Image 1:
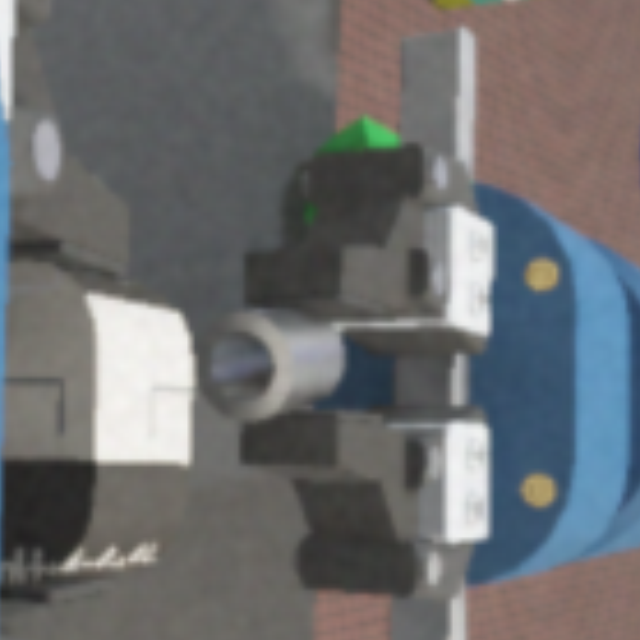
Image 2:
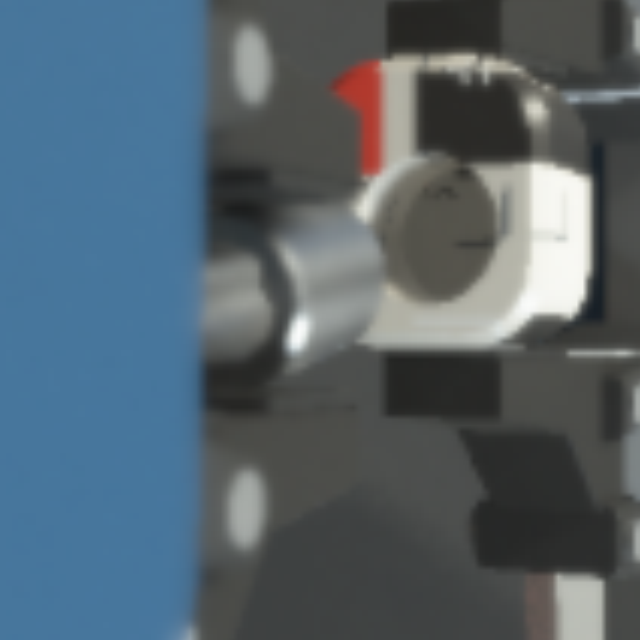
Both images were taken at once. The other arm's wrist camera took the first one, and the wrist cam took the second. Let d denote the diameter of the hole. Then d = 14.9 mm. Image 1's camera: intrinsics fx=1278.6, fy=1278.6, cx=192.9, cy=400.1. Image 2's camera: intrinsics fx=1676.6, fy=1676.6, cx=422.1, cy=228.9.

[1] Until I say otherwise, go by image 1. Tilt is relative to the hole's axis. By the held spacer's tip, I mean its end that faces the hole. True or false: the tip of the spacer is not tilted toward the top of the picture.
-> True
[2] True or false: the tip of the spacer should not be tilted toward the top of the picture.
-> False
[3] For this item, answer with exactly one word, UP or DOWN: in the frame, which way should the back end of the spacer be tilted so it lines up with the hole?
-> DOWN
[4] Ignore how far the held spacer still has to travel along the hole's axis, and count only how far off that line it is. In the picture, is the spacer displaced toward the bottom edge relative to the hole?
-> No
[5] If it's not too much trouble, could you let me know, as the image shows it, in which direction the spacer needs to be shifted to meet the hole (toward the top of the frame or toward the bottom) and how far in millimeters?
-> Toward the bottom of the frame, 6 mm
